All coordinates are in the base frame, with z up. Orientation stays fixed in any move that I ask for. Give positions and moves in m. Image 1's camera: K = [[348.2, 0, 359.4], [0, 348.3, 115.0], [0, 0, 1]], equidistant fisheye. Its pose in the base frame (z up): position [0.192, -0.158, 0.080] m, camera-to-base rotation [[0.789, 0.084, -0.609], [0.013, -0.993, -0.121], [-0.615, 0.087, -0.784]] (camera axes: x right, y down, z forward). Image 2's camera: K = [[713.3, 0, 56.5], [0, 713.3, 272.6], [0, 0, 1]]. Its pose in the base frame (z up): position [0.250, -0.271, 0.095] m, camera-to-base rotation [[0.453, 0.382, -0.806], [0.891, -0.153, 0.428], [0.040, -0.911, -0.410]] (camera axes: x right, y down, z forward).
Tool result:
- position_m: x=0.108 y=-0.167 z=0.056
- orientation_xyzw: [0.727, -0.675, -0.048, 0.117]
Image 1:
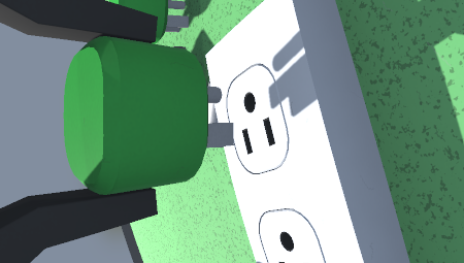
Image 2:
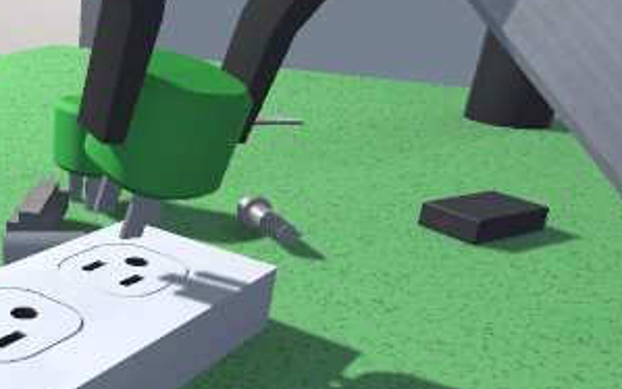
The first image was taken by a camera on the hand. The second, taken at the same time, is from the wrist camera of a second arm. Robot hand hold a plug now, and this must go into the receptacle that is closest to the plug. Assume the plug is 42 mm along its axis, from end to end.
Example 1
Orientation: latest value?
[0.727, -0.675, -0.048, 0.117]
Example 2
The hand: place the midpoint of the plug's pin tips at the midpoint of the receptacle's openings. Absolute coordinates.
x=0.110 y=-0.169 z=0.044
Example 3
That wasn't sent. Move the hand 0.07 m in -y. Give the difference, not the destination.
x=0.000 y=-0.070 z=0.000
